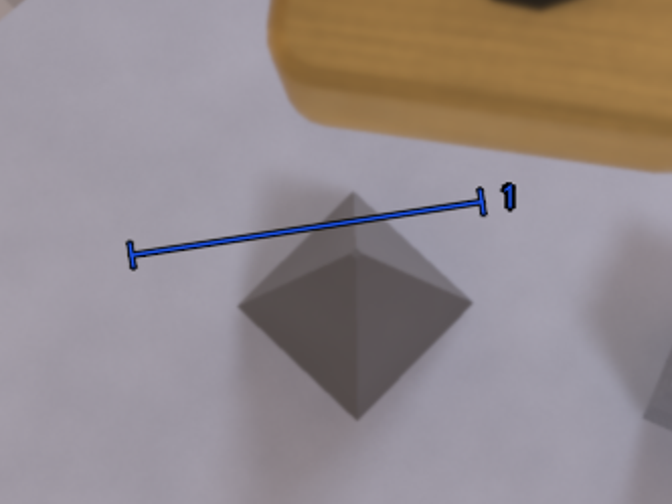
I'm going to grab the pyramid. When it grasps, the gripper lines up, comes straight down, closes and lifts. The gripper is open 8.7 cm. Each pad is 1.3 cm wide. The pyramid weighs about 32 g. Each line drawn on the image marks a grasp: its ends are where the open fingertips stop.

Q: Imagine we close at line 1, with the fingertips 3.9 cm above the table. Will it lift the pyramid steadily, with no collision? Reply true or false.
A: false
